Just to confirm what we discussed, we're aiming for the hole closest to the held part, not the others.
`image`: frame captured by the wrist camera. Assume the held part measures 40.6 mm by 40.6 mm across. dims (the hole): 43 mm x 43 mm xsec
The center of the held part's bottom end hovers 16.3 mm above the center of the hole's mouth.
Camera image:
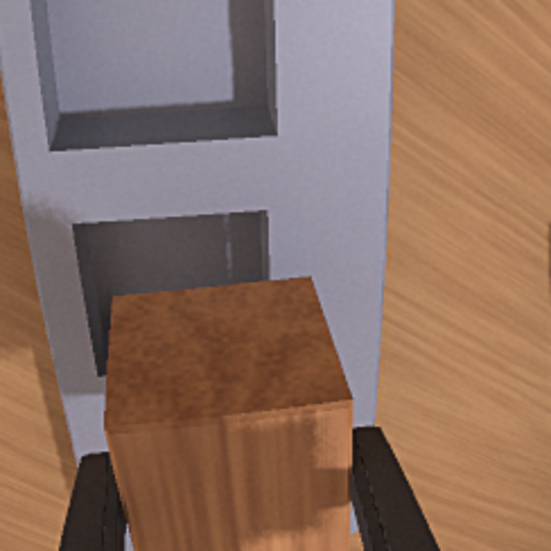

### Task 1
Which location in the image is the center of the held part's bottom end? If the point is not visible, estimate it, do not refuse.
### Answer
[219, 362]
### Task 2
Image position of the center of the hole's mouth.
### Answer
[177, 299]
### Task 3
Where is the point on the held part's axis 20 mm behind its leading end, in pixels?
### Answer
[227, 423]
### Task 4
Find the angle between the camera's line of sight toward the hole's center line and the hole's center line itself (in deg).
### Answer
34
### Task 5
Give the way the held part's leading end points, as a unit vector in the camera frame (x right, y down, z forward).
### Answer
[-0.11, -0.37, 0.92]
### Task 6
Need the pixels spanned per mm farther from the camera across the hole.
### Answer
3.6
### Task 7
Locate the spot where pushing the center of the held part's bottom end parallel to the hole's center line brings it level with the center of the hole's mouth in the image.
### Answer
[215, 319]
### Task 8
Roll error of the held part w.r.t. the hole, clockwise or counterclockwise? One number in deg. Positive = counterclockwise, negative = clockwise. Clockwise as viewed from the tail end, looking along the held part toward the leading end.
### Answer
+1
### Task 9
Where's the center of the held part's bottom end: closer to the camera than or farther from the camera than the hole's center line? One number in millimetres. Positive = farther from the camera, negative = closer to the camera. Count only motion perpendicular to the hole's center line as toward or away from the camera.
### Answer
+6
